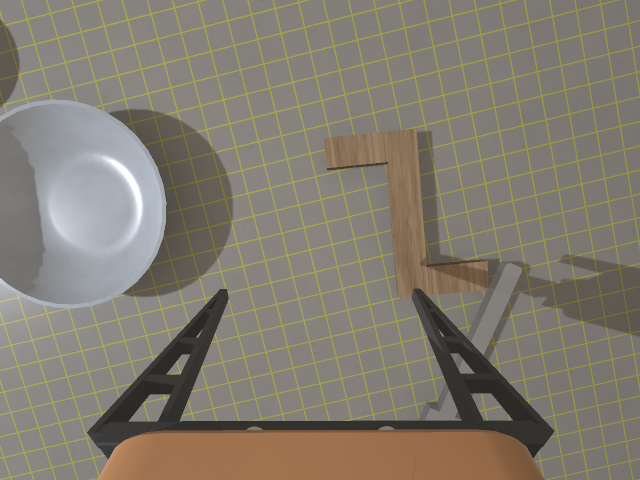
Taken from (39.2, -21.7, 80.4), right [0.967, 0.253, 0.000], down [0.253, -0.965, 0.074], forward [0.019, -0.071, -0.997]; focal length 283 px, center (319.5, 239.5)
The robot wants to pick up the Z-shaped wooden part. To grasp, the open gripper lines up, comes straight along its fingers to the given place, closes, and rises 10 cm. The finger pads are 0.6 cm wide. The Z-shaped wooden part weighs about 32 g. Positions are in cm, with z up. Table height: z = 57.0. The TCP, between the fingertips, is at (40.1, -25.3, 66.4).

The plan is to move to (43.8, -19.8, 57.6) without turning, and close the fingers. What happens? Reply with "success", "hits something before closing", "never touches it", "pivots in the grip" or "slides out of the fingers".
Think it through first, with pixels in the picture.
Open fingertips: (324, 211) and (440, 210)
Their height above the table: 0.6 cm
Way in: clear.
The fingers overlap it by 0.6 cm from their tips.
Width at the pads: 2.3 cm
Once gripped, the pads press on it about 5° from head-on.
Weight: about 32 g
Center of mass: (406, 215)
The pads can hold that.
Answer: success

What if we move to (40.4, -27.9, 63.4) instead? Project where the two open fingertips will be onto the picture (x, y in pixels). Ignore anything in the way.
(237, 321) and (388, 320)

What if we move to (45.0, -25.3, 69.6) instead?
(322, 346) and (558, 345)

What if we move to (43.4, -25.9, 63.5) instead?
(294, 303) and (446, 303)

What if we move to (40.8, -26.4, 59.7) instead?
(263, 286) and (388, 286)

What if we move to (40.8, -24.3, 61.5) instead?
(264, 263) and (402, 263)

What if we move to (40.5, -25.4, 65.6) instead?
(239, 293) and (414, 292)

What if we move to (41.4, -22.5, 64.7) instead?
(270, 243) and (437, 242)

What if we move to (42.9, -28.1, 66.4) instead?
(267, 358) and (449, 358)
